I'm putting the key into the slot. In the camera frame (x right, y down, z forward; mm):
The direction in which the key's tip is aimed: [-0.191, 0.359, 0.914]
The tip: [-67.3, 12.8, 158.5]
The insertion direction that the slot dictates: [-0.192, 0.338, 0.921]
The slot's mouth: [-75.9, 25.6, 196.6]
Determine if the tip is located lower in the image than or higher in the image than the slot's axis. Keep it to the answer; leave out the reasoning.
Lower

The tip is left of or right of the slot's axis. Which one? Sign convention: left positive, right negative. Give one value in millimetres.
-0.7

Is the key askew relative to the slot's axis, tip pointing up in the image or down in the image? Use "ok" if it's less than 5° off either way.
ok
